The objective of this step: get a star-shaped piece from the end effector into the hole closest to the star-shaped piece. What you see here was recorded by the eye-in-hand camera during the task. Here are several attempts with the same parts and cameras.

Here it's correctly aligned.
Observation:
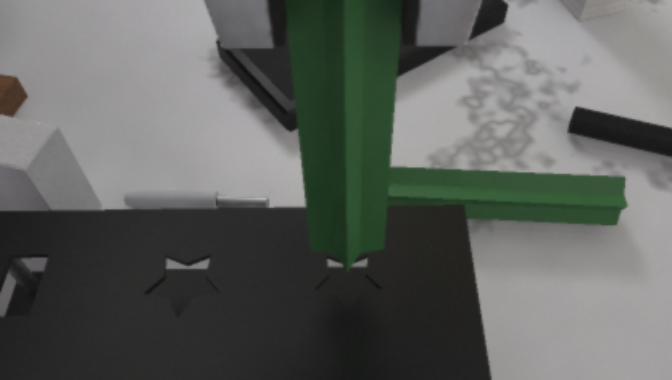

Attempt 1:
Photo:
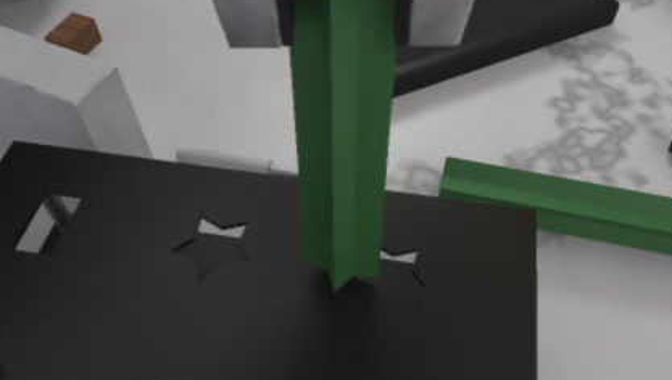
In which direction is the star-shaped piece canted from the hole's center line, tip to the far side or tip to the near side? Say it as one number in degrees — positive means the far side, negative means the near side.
-6

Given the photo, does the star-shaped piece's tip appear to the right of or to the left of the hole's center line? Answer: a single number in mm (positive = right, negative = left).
-11

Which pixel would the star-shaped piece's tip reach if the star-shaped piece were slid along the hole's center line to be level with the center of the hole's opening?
[344, 267]

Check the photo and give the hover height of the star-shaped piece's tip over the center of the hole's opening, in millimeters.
3

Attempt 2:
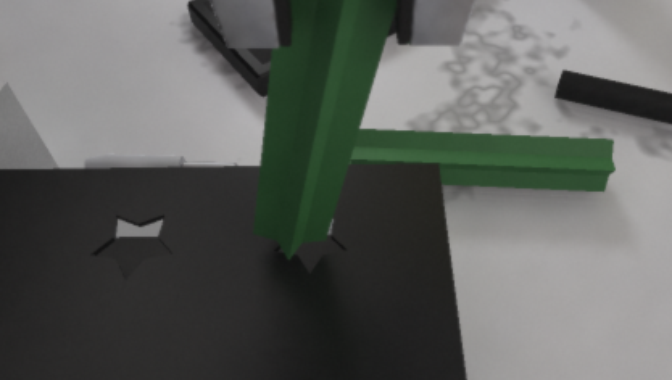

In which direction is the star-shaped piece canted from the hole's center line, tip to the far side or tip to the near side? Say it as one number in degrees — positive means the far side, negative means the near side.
+4

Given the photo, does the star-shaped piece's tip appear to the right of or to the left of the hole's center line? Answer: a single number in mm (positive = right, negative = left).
-4

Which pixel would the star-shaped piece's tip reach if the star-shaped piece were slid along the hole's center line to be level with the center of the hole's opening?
[291, 237]

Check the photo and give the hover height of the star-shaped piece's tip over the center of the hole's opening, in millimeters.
4

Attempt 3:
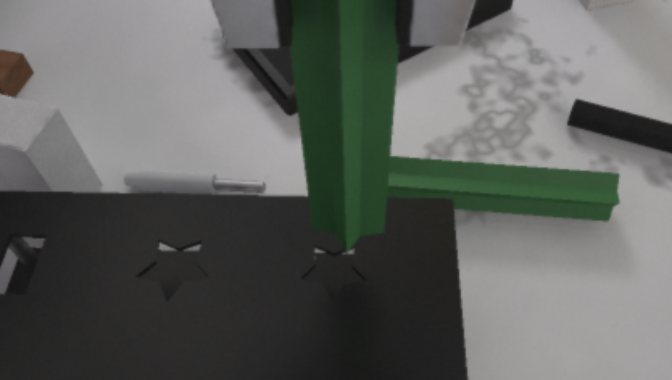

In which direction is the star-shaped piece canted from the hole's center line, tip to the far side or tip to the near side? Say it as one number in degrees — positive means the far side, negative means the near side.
+2

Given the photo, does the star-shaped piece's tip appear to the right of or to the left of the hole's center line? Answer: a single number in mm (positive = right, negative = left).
+4

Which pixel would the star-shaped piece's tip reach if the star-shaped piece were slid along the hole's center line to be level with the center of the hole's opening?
[349, 262]

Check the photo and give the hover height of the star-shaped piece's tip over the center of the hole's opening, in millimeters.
20

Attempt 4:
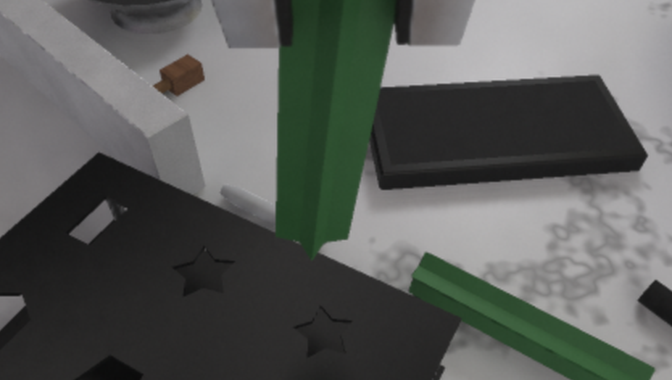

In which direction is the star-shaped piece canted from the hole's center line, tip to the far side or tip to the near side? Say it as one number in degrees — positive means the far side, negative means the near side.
+6

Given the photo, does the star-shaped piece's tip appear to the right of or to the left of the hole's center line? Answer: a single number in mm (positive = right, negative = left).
-2

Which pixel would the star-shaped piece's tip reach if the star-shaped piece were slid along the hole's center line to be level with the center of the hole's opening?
[315, 319]

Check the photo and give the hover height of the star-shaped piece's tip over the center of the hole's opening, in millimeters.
42

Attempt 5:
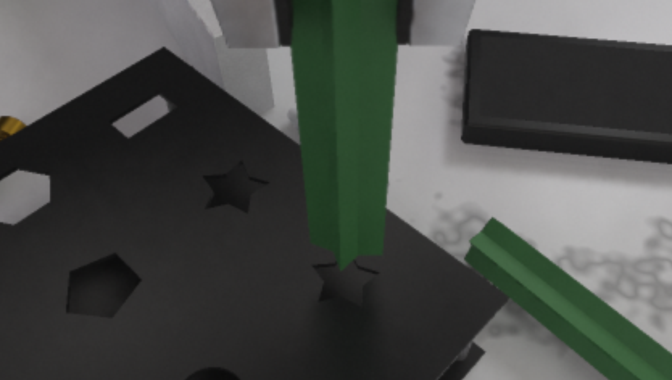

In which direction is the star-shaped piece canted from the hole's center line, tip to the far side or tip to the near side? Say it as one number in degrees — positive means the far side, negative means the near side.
0

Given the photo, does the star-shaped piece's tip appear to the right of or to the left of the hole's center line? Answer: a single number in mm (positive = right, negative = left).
+1

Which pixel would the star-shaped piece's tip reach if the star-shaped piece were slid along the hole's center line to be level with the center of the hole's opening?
[349, 269]

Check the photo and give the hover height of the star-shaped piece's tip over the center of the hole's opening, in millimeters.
13
